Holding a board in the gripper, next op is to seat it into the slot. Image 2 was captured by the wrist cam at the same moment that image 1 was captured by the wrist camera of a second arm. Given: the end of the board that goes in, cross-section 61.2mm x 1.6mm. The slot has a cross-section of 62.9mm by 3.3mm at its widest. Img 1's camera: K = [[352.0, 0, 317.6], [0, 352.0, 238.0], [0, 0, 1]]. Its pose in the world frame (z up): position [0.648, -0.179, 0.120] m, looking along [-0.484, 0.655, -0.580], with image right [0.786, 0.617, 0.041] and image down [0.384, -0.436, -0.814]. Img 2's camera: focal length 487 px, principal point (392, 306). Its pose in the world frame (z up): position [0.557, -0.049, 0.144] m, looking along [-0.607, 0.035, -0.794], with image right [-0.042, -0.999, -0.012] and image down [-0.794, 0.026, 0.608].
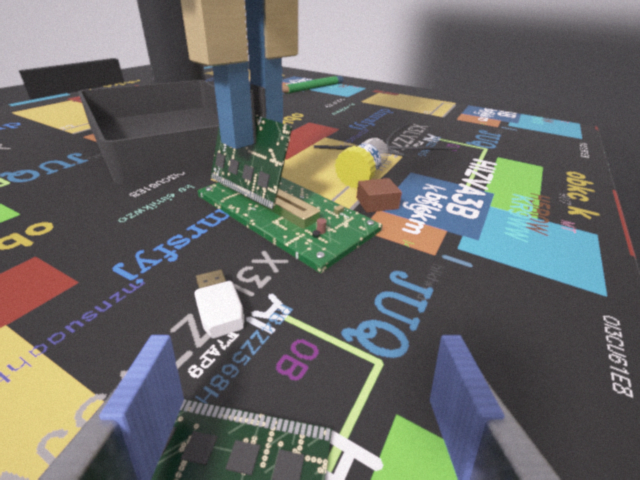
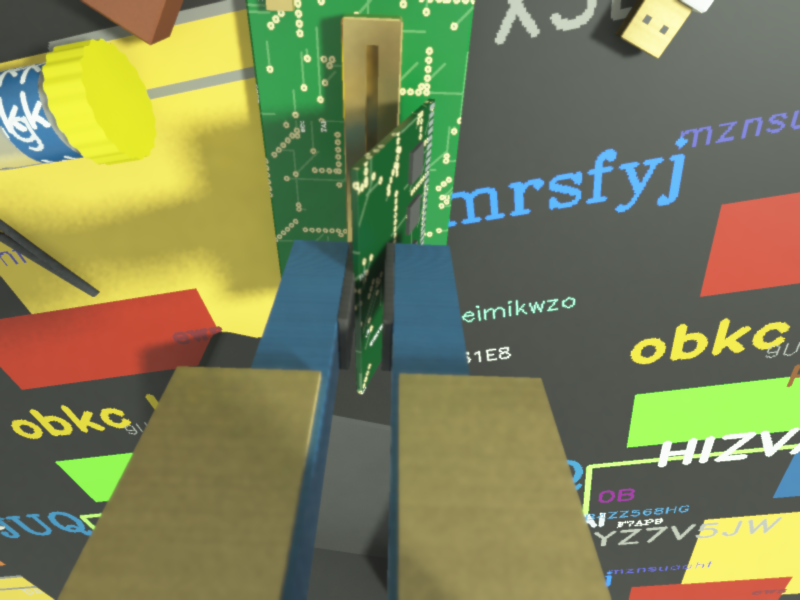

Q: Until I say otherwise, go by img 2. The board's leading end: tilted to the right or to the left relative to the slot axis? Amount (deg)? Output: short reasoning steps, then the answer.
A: Leading end at (423, 208)
30 mm back along its center line: (385, 261)
If it were straight, that would be at (428, 264)
The difference has a component of 43.0 px to the left
At about 4.11 px/mm, that's 43.0 / 4.11 = 10.5 mm
Its rear end leans asin(10.5 / 30) = 20° that way, so its leading end points to the right
Answer: 20 degrees right
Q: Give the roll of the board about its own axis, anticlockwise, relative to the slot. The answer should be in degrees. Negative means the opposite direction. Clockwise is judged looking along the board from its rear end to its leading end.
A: 0
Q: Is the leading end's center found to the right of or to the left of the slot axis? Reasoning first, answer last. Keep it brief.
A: Leading end at (423, 208), slot at (370, 171)
Gap along the axis ≈ 1.3 mm
Pushed straight in, it lands at (423, 206)
Its miss has a component of 53.0 px to the right
Scale that way ≈ 3.5 px/mm
Offset = 53.0 / 3.5 = 15.1 mm
Answer: Right
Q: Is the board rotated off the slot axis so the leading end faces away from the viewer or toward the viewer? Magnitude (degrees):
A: 1 degree toward
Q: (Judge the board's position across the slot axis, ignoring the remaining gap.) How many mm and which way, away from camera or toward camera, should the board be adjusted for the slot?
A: 10.7 mm toward the camera.
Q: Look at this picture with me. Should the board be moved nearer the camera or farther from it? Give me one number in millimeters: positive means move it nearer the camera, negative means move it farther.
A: +10.7 mm
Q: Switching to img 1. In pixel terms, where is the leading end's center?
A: (240, 192)
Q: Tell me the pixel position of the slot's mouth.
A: (270, 192)
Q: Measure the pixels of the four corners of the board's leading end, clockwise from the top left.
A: (211, 178), (213, 178), (272, 208), (270, 209)
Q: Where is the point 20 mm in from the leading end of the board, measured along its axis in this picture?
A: (246, 160)
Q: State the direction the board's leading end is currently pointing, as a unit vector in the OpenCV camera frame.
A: [-0.25, 0.92, 0.31]
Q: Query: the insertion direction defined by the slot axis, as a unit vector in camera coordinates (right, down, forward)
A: [-0.04, 0.81, 0.58]
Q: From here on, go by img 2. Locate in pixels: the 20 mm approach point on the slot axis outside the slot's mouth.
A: (367, 202)
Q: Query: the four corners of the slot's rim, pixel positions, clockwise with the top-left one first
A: (364, 44), (378, 45), (375, 266), (365, 265)
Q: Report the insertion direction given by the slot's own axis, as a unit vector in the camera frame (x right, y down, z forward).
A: [0.01, -0.61, 0.79]
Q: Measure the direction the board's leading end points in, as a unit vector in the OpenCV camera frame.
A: [0.36, -0.58, 0.73]
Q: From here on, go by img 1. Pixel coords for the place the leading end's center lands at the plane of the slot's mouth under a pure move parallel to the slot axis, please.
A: (240, 194)
